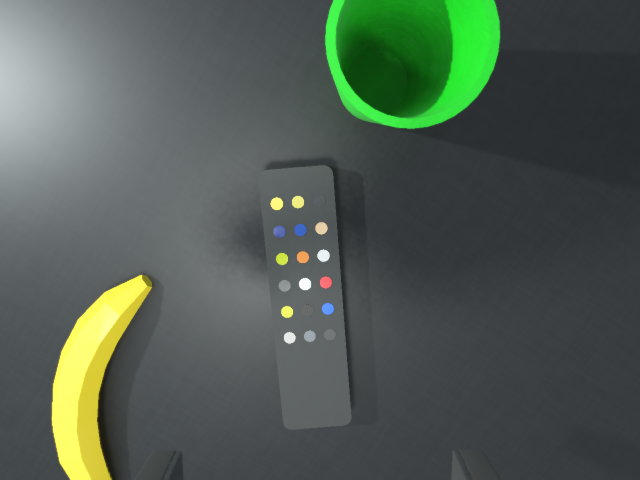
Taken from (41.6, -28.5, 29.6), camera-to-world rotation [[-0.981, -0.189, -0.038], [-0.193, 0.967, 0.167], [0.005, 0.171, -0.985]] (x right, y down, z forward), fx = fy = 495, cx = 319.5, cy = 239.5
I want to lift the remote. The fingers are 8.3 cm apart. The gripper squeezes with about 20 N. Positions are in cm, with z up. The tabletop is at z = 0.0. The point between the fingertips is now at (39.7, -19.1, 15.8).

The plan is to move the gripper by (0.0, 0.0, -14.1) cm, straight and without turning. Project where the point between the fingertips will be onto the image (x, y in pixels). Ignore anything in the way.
(317, 319)

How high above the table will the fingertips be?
1.7 cm

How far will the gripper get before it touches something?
All the way

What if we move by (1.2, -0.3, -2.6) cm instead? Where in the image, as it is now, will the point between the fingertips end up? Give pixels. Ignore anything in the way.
(285, 411)

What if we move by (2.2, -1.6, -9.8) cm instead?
(280, 310)
